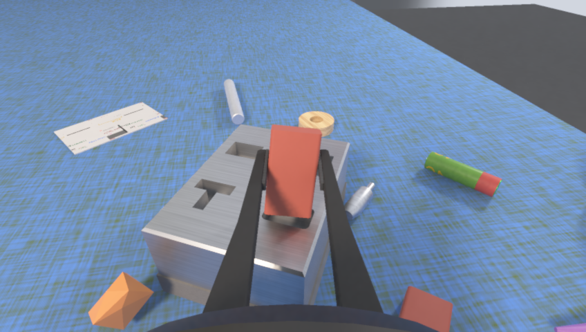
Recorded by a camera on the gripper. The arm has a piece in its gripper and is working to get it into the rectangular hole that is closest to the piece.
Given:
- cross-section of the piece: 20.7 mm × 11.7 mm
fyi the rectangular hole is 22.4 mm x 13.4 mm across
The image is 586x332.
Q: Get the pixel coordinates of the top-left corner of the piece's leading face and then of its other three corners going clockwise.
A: (265, 203), (309, 206), (311, 218), (263, 214)

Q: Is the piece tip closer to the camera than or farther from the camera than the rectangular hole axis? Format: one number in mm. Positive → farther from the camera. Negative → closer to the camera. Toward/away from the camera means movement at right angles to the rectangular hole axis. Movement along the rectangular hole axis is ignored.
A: -1

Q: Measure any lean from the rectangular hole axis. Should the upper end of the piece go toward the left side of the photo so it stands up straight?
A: Yes

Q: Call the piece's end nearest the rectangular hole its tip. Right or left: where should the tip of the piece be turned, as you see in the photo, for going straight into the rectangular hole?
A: right

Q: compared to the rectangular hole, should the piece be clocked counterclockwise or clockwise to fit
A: clockwise

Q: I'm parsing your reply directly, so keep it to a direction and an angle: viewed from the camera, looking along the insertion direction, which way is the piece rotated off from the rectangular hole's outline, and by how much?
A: counterclockwise 18°

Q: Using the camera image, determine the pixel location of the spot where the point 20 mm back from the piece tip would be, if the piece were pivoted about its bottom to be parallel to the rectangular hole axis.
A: (287, 175)

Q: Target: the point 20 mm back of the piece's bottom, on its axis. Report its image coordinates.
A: (292, 168)

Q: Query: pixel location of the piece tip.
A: (287, 210)

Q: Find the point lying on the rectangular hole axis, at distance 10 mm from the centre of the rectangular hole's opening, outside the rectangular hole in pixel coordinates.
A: (288, 197)

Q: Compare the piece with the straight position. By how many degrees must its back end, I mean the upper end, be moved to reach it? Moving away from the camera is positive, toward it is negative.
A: -19°

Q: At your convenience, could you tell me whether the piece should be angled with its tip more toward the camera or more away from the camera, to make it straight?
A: Away

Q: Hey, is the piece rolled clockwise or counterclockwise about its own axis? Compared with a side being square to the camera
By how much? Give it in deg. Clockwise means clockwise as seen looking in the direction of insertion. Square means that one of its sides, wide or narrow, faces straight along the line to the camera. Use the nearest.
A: 3° counterclockwise
